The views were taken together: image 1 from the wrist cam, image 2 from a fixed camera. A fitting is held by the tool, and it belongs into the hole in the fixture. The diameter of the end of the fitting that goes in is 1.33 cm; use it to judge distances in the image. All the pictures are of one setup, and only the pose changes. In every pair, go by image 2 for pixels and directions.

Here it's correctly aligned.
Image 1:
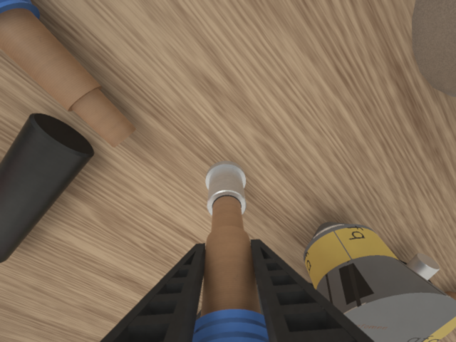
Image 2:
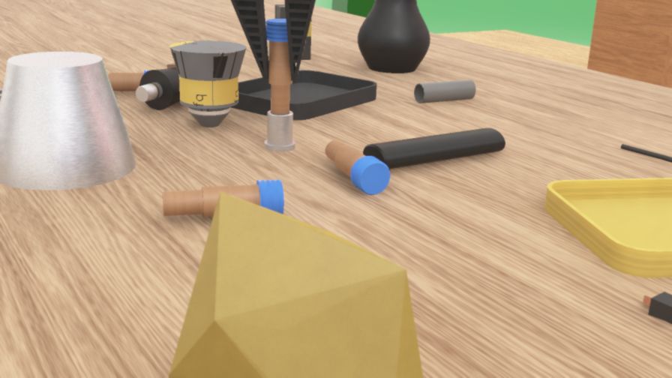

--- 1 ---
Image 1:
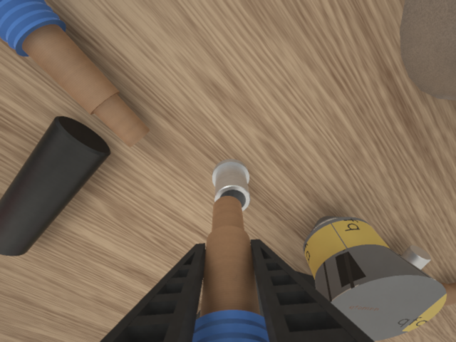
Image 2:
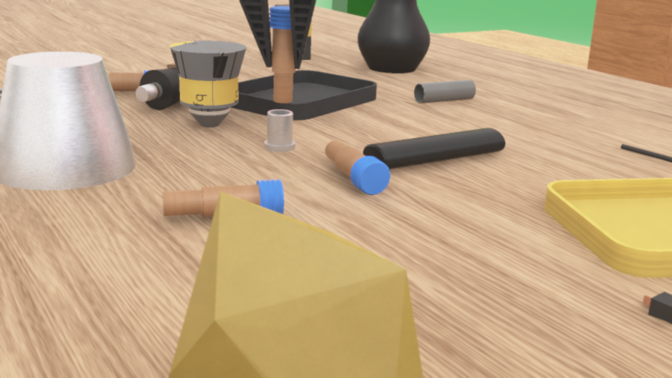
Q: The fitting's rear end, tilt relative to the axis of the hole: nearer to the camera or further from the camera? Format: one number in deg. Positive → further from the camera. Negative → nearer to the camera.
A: 0
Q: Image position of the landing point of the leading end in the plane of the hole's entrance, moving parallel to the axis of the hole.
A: (282, 113)
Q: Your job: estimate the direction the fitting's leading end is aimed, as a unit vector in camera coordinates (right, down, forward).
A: [-0.05, 0.94, 0.33]

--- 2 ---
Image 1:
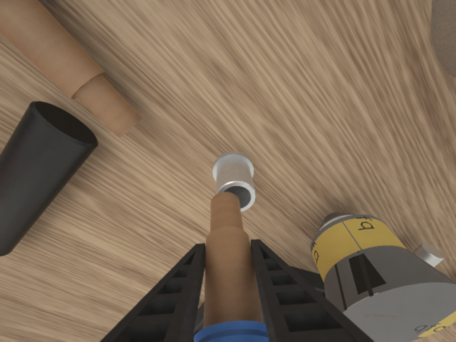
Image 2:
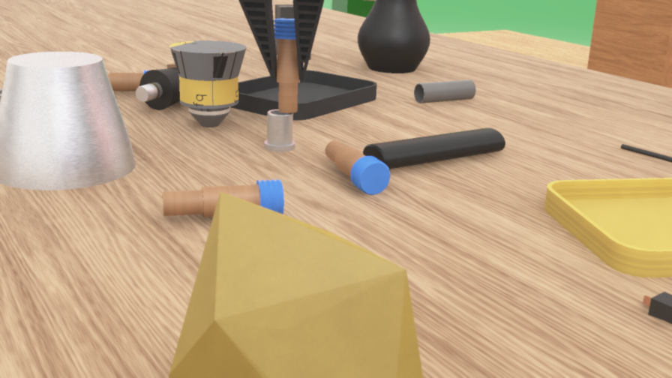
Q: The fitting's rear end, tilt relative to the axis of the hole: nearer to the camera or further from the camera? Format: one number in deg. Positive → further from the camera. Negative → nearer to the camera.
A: +5
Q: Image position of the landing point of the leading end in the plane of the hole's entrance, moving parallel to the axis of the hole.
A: (287, 112)
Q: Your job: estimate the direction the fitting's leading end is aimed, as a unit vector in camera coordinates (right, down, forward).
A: [-0.03, 0.97, 0.25]
